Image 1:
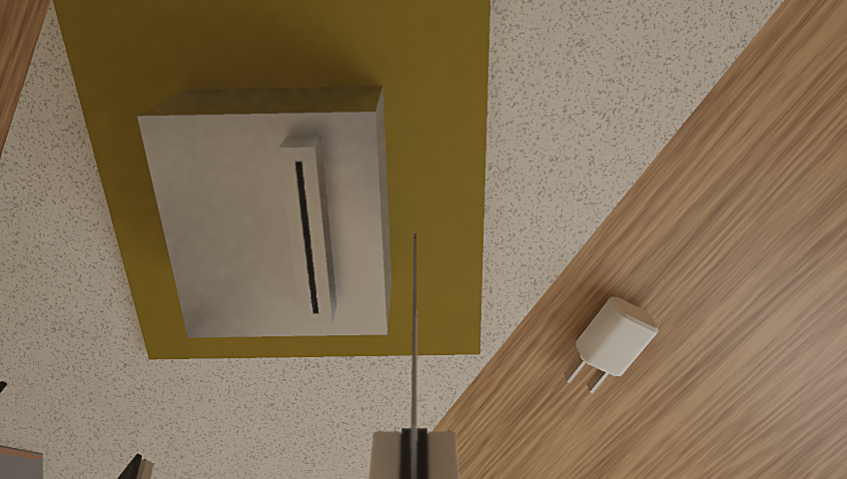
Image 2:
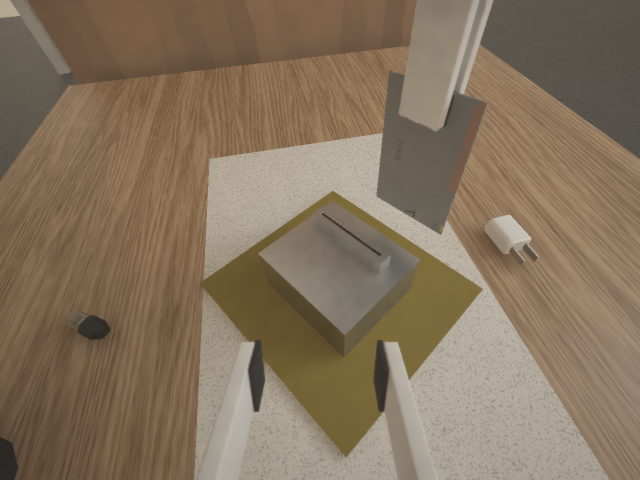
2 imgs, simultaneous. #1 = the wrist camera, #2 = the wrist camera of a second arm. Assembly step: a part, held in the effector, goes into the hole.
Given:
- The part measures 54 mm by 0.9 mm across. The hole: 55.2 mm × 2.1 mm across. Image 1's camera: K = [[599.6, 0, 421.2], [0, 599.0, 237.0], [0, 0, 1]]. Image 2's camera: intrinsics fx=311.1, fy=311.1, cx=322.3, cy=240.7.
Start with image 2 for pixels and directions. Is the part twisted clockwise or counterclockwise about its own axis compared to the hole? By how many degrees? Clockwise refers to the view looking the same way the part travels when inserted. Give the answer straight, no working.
Clockwise, 1°
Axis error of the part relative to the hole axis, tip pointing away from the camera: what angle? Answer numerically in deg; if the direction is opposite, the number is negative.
-1
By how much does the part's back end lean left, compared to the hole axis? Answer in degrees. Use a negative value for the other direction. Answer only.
1
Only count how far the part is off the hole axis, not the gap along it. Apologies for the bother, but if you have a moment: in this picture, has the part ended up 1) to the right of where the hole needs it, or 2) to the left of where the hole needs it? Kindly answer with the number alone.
1
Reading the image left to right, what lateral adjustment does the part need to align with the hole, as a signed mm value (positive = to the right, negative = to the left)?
-36.8 mm
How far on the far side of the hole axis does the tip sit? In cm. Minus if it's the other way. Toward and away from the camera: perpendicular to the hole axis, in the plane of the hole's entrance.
1.73
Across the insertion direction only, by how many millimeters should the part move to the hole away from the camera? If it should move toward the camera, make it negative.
-17.3 mm
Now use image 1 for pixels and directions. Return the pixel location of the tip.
[415, 307]
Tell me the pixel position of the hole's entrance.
[307, 242]
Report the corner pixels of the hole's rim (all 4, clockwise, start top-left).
[294, 162], [301, 162], [318, 313], [312, 313]
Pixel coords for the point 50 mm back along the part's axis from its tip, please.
[414, 409]
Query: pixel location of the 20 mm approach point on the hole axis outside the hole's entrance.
[295, 272]
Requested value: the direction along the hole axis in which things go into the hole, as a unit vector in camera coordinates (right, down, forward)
[0.00, -0.44, 0.90]
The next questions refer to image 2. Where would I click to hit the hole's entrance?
[349, 232]
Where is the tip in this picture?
[406, 214]
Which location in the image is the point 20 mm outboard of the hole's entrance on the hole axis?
[350, 212]
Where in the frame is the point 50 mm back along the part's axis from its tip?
[420, 150]
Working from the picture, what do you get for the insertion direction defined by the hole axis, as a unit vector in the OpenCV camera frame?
[0.04, 0.63, 0.78]
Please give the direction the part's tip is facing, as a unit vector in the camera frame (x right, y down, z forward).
[0.05, 0.65, 0.76]
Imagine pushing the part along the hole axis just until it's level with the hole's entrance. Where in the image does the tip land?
[405, 221]
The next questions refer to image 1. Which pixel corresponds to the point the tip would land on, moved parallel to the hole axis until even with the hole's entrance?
[415, 296]
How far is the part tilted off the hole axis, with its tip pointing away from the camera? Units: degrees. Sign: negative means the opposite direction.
2
